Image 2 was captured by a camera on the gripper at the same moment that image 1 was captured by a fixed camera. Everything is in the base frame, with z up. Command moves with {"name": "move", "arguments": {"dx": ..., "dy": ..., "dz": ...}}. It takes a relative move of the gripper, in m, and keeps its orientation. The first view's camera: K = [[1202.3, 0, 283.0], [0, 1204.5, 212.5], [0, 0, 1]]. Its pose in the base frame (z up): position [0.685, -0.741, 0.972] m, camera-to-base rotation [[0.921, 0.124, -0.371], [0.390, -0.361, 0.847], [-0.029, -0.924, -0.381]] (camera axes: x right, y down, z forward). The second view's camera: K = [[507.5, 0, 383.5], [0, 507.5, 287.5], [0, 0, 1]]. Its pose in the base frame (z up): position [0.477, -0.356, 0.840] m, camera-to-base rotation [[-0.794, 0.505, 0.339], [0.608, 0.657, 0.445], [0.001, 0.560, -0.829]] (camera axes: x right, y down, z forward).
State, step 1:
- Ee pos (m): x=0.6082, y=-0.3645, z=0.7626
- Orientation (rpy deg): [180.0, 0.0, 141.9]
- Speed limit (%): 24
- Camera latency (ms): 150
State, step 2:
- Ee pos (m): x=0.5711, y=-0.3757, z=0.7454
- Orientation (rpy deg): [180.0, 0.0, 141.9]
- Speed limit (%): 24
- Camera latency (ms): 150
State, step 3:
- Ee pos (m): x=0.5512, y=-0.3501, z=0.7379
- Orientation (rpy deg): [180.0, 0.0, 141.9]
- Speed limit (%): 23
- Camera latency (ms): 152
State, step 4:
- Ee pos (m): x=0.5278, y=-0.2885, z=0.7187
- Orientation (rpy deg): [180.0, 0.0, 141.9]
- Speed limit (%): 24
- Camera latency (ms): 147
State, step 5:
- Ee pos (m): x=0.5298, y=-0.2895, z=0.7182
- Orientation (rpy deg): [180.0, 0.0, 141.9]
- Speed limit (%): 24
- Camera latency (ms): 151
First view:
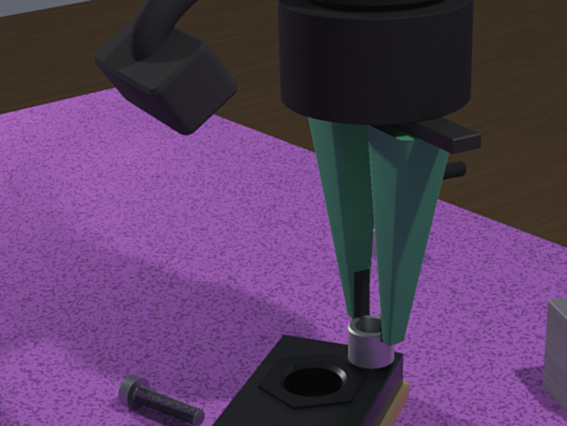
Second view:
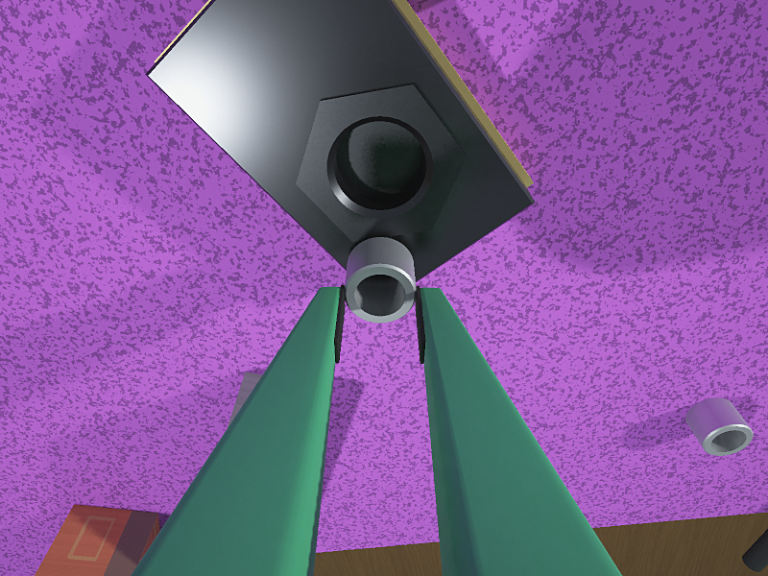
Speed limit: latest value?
24%
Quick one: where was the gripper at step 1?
x=0.6082, y=-0.3645, z=0.7626
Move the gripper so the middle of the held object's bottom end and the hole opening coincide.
{"name": "move", "arguments": {"dx": -0.0186, "dy": -0.0243, "dz": -0.0017}}
